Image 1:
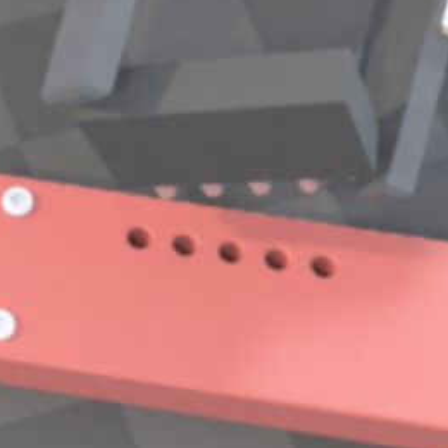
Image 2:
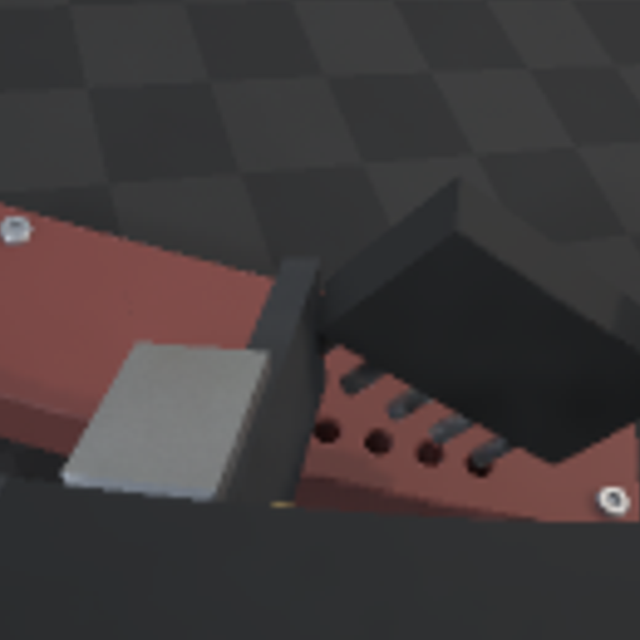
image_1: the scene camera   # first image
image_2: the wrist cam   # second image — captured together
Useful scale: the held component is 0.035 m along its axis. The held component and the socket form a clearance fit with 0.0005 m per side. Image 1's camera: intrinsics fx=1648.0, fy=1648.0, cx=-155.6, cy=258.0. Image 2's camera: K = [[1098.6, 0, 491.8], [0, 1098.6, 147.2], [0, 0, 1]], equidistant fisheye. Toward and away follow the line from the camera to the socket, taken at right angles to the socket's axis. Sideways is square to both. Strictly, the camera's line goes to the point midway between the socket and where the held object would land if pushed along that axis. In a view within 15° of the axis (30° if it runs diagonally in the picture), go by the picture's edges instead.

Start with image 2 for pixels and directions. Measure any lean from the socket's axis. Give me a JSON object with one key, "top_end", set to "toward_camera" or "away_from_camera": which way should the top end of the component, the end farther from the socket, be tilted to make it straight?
{"top_end": "toward_camera"}

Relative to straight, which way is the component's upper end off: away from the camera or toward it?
Its upper end is off away from the camera.

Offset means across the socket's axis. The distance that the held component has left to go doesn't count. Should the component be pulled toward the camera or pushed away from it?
pushed

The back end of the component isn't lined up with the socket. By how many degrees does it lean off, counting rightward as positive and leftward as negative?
+23°
